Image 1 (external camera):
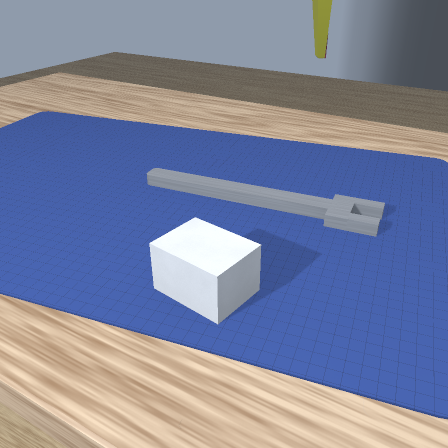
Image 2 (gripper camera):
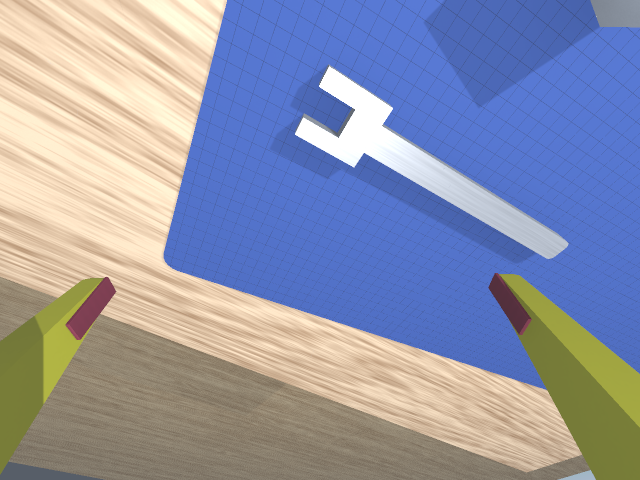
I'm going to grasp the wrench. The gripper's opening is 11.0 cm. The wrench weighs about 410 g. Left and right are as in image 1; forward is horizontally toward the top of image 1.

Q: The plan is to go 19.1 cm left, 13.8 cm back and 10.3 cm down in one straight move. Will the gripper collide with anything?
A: Yes.
